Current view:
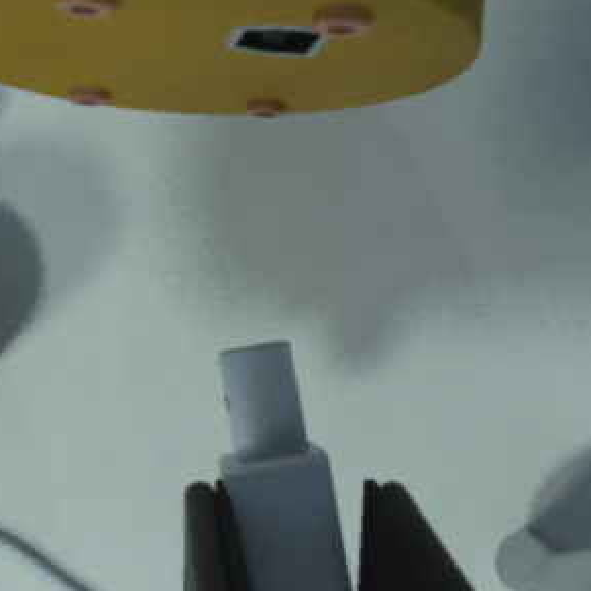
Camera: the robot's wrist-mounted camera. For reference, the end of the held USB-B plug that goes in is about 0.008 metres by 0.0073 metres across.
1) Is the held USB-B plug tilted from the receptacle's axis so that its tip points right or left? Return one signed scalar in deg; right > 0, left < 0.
-13

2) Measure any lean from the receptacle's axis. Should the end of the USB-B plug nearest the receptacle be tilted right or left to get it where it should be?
right

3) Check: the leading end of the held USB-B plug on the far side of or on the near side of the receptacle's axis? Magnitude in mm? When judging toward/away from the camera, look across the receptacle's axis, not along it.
far side, 5.8 mm

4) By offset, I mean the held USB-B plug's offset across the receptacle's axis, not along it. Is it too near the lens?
No
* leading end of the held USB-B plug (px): (251, 346)
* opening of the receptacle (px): (276, 40)
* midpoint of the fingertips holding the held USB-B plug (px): (291, 571)
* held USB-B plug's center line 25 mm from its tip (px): (290, 570)
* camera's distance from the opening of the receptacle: 10.2 cm
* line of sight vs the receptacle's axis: 74 degrees
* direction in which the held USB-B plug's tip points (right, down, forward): [-0.17, -0.98, -0.02]
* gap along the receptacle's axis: 31.3 mm
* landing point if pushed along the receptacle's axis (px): (269, 56)
